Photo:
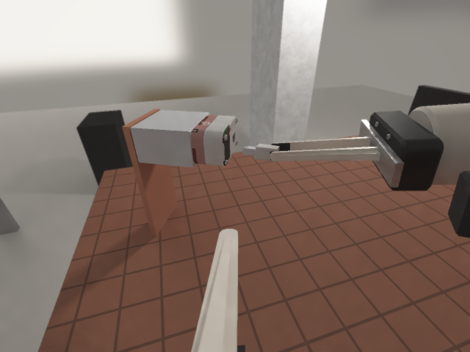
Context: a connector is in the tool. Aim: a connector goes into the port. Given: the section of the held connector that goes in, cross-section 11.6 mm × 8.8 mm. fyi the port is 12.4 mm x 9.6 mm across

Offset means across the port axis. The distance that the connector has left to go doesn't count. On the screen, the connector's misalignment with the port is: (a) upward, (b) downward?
(b) downward
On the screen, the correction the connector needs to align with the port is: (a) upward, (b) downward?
(a) upward
